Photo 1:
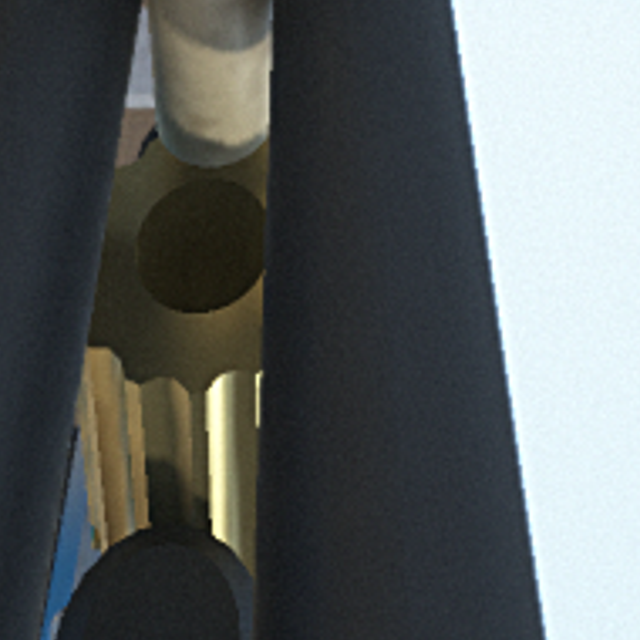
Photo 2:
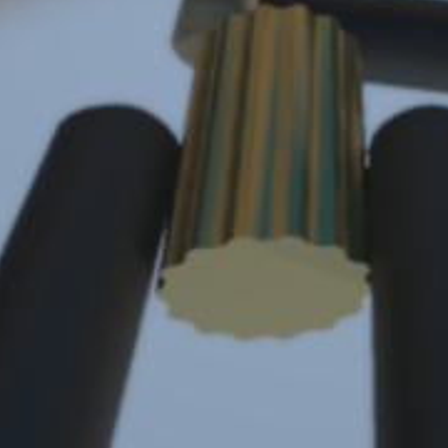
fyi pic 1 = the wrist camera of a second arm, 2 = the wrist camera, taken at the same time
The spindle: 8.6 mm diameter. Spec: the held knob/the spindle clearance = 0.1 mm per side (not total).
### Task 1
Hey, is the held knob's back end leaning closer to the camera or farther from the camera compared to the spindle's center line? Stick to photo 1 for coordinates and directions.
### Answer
closer
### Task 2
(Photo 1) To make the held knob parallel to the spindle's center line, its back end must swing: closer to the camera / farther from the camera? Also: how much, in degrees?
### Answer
2° farther
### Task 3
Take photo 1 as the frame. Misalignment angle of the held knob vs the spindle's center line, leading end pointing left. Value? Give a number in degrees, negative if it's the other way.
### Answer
-1
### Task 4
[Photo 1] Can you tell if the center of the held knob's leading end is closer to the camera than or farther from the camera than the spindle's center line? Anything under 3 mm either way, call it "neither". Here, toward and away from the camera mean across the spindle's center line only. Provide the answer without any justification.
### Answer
closer
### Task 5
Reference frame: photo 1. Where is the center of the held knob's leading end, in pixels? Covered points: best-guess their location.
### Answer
(204, 241)
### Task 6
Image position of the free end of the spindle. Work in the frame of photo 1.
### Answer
(217, 121)
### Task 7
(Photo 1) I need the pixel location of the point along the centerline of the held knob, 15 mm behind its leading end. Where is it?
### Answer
(209, 395)
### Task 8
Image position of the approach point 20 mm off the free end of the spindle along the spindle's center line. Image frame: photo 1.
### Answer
(225, 302)
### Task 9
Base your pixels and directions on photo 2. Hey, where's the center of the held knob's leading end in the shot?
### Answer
(279, 61)
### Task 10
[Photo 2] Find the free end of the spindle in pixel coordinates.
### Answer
(208, 53)
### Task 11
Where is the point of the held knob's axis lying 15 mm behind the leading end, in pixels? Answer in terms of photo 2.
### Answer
(271, 196)
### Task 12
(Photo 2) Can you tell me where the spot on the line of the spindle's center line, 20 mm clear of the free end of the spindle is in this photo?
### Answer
(168, 242)
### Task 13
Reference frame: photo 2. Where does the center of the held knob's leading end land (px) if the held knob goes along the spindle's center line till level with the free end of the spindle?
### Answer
(280, 52)
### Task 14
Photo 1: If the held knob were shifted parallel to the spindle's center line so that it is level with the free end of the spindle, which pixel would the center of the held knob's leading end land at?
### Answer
(203, 229)
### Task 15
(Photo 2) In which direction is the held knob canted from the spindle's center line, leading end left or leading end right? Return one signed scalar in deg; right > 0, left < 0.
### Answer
-2
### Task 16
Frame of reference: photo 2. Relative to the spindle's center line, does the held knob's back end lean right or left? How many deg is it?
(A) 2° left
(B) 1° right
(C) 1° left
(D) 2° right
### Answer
D
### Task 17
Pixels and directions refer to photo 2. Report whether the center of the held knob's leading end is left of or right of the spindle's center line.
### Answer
right
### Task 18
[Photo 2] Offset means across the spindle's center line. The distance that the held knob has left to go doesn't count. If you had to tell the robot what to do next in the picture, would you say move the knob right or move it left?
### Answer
I'd say move it left.
